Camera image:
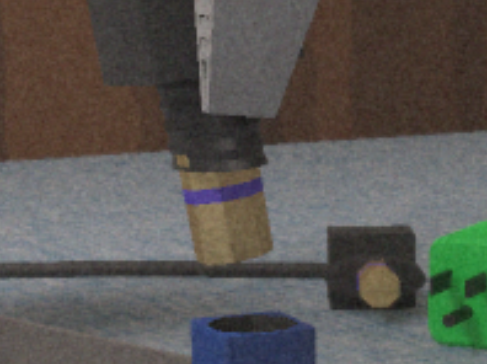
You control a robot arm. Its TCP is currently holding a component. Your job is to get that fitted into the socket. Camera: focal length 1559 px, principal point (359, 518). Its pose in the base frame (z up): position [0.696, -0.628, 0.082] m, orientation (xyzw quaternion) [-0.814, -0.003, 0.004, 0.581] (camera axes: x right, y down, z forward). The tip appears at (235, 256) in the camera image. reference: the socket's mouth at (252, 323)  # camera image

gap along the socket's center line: 10.5 mm

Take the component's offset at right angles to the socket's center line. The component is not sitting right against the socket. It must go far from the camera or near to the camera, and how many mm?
Near to the camera, by 12.3 mm.

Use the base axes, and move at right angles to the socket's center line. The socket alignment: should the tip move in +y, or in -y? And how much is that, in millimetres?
12.0 mm -y

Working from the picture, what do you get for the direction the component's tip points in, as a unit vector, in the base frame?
[0.15, 0.01, -0.99]
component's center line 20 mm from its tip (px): (215, 151)

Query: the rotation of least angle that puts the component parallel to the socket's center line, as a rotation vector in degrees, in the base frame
[-1, 9, 0]
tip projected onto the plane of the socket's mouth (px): (236, 310)

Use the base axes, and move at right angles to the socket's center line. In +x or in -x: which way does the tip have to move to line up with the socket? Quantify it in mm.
3.9 mm +x

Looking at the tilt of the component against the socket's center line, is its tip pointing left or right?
right

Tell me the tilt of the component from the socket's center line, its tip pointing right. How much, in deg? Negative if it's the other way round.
9
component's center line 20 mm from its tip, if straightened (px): (232, 149)
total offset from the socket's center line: 12.6 mm
